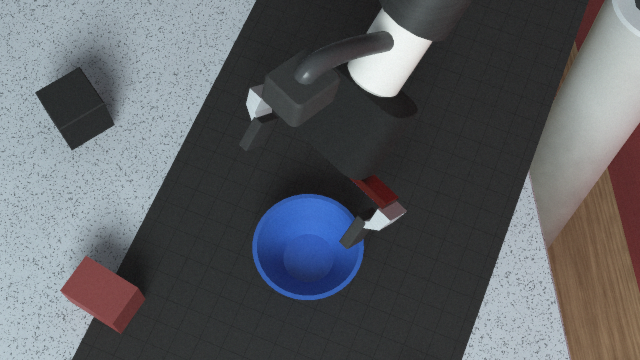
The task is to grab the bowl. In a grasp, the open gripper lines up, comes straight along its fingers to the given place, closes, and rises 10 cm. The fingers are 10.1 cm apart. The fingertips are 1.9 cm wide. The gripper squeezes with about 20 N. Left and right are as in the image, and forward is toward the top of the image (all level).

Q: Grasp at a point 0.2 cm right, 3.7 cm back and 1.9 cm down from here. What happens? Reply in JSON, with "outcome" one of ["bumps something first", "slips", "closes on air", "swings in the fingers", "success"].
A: {"outcome": "success"}
